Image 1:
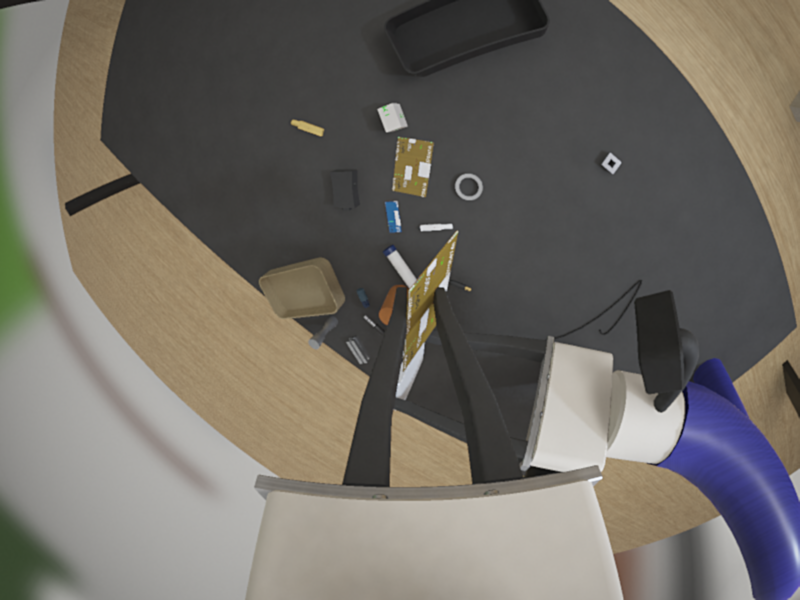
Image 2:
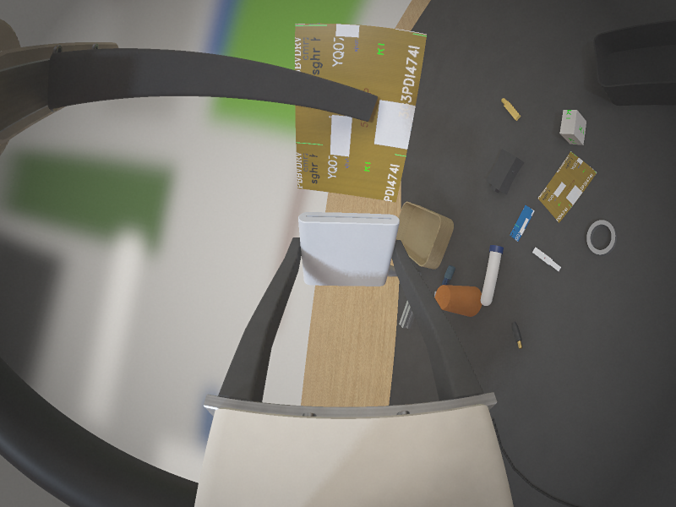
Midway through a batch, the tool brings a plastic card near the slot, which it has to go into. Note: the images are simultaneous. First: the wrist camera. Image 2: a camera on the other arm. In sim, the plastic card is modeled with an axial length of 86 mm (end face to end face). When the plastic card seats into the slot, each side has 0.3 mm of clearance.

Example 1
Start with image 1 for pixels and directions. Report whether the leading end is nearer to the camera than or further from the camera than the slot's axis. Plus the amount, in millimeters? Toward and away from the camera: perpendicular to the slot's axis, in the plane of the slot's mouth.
nearer, 7.6 mm
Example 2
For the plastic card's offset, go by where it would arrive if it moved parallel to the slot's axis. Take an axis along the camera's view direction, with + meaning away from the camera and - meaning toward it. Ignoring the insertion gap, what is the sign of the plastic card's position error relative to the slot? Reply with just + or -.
-
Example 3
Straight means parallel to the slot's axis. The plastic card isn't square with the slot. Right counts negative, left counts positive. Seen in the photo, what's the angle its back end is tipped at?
-2°
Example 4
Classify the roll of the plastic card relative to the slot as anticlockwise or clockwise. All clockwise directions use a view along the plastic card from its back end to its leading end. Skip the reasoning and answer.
clockwise
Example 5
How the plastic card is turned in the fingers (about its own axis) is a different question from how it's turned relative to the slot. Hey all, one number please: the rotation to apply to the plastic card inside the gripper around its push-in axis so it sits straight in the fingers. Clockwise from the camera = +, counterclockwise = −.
-32°
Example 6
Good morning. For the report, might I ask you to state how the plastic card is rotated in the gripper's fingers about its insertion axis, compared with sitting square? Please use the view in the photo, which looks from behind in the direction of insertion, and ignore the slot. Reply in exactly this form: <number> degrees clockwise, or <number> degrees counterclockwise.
32 degrees clockwise
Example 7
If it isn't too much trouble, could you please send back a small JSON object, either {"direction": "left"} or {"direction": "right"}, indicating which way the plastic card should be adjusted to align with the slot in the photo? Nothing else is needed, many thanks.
{"direction": "left"}
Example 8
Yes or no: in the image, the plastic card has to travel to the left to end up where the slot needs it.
Yes
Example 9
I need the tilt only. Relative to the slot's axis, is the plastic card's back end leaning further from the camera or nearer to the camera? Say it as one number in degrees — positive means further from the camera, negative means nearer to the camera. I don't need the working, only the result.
+1
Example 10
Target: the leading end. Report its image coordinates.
[422, 343]
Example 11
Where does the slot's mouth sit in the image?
[406, 350]
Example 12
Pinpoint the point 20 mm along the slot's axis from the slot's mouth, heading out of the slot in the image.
[406, 337]
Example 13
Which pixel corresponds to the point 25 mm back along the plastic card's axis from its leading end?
[425, 324]
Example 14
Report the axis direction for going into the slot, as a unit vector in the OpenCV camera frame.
[0.01, 0.62, 0.79]
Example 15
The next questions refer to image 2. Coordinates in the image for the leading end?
[346, 194]
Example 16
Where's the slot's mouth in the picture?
[349, 217]
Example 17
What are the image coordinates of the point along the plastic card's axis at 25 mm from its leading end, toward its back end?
[349, 152]
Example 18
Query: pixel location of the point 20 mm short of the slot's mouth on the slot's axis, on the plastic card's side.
[351, 189]
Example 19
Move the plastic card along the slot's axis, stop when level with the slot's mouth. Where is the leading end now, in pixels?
[344, 230]
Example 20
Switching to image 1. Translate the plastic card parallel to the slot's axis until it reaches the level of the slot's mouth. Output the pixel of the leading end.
[421, 359]
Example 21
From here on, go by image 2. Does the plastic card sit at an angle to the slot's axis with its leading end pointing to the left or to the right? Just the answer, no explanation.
left
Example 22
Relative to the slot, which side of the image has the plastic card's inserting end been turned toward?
Left
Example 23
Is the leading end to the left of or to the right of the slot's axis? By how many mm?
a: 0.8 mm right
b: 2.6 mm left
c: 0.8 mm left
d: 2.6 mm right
b
